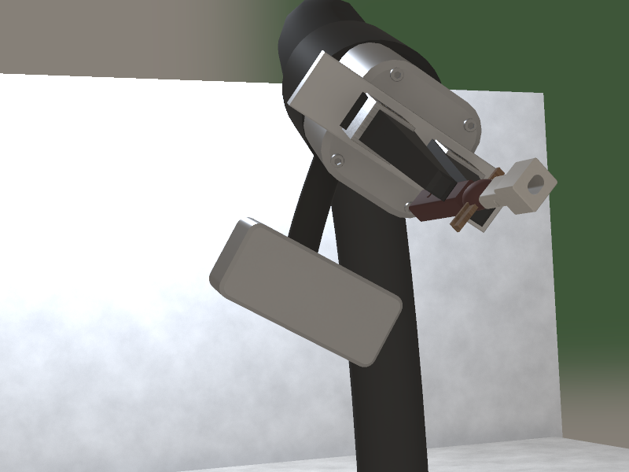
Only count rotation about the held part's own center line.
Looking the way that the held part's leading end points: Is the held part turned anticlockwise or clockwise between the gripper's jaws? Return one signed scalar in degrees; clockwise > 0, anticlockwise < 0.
-13
